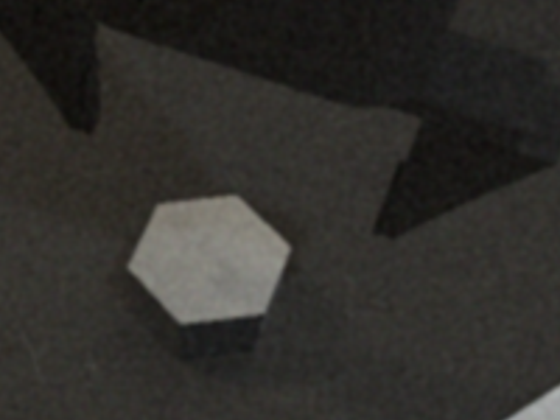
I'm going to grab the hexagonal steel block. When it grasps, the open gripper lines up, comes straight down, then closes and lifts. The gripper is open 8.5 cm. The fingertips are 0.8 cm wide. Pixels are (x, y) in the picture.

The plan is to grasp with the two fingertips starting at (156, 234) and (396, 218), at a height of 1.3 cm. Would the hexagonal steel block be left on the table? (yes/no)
yes
